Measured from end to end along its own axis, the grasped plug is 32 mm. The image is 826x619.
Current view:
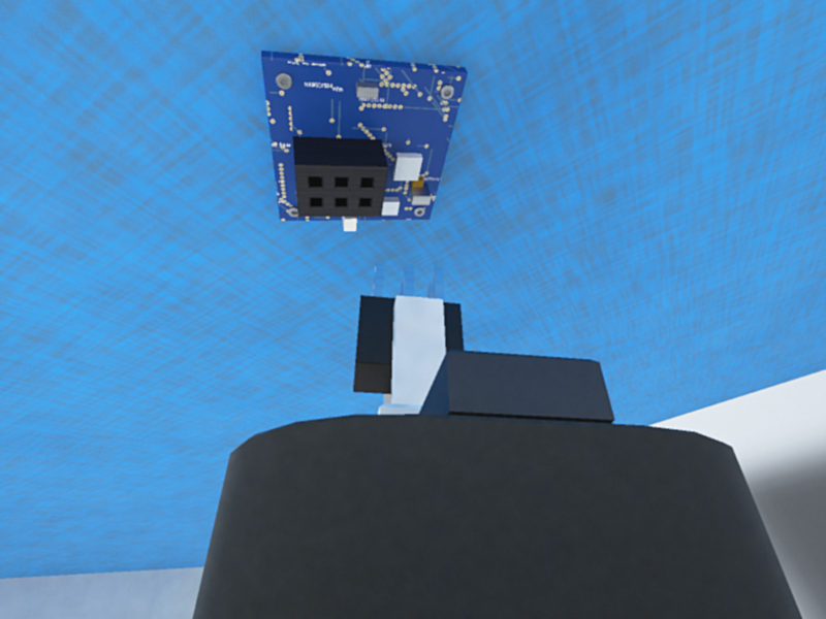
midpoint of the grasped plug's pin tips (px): (406, 276)
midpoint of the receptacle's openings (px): (341, 193)
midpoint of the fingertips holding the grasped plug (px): (411, 325)
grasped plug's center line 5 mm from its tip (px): (406, 290)
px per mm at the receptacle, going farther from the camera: 2.5
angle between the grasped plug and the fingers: 0°
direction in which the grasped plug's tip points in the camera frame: [0.00, -0.84, 0.55]
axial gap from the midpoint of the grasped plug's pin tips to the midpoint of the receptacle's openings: 35.3 mm
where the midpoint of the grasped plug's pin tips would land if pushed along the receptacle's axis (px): (387, 193)
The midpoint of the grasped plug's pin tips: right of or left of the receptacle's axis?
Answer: right
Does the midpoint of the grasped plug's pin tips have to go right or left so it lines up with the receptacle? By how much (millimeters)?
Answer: left, 14.5 mm
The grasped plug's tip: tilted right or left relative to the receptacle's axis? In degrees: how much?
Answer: right, 11°
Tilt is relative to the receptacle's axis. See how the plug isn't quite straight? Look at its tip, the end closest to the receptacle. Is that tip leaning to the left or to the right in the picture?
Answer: Right
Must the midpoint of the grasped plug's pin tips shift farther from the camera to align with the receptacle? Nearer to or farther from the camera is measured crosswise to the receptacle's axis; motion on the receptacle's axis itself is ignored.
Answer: no
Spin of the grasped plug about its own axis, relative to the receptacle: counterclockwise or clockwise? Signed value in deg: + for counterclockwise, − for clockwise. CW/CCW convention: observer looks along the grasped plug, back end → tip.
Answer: 1
